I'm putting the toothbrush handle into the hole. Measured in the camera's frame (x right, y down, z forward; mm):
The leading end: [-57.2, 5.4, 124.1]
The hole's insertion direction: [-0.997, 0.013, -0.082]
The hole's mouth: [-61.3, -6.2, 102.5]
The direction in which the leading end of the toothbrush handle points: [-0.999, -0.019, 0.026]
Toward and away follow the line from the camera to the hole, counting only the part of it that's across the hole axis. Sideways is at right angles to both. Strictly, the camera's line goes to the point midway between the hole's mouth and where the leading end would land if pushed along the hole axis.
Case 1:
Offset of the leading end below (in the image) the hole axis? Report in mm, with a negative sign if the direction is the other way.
12
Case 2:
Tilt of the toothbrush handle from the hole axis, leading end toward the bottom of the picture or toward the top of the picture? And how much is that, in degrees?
Up, 2°
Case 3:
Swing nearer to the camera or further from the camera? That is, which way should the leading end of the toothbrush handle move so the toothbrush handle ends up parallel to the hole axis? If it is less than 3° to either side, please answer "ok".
Nearer
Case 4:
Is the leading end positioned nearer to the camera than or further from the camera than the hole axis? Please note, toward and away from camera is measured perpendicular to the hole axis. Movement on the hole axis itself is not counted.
Further
